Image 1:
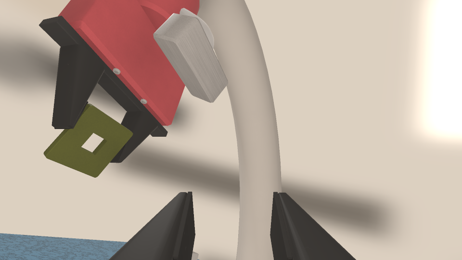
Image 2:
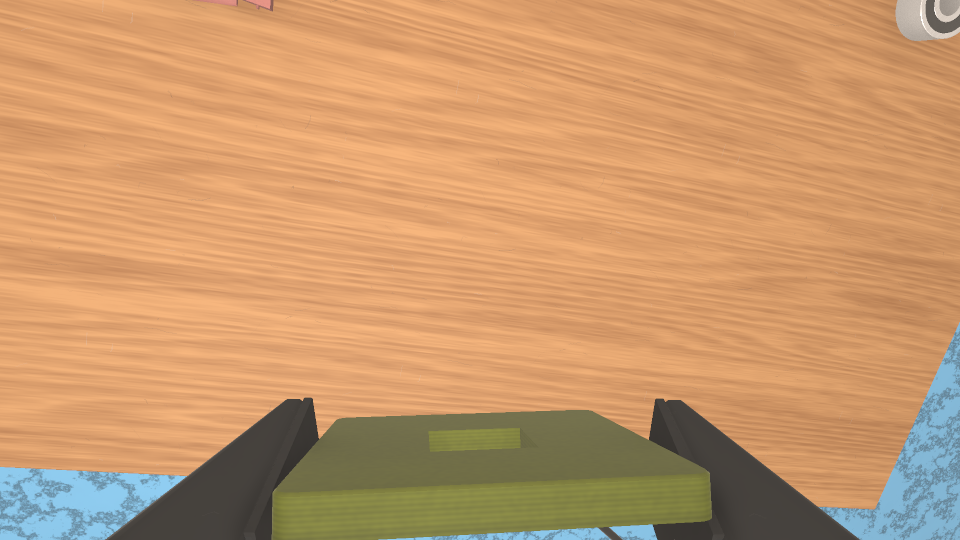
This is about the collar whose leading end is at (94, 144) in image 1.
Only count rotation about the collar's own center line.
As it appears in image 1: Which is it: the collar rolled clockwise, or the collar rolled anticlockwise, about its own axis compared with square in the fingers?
Anticlockwise
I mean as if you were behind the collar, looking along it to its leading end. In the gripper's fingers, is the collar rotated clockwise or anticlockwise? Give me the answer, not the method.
Clockwise
